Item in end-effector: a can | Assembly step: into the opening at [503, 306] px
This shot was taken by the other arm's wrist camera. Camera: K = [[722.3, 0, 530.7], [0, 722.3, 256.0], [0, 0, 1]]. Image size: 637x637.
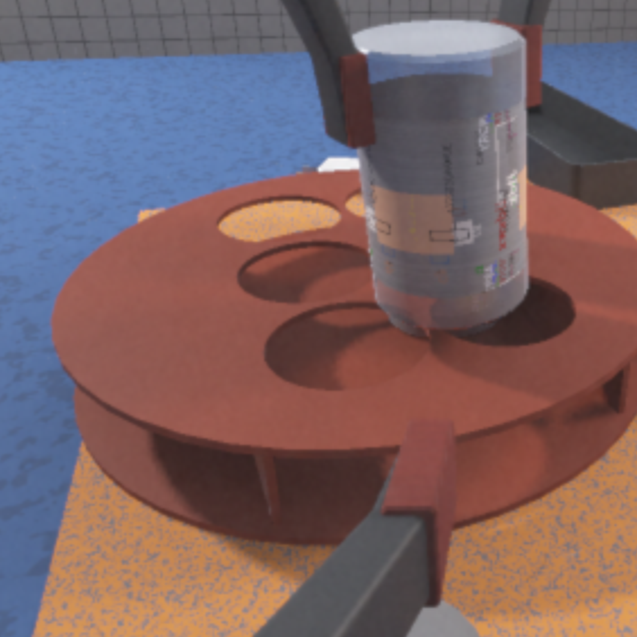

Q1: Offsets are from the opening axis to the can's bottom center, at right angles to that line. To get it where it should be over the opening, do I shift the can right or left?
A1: right
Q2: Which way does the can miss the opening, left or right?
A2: left
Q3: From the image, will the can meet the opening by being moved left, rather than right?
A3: No
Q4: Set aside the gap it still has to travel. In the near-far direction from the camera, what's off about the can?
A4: It's too near the camera.
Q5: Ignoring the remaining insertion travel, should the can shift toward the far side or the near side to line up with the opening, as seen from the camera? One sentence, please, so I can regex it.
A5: It should shift toward the far side.
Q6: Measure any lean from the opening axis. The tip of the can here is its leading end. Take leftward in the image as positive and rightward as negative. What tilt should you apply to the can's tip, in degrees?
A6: 3°
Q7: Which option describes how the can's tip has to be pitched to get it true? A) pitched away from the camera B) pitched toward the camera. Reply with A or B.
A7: B
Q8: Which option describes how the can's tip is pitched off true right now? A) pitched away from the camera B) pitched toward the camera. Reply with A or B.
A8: A
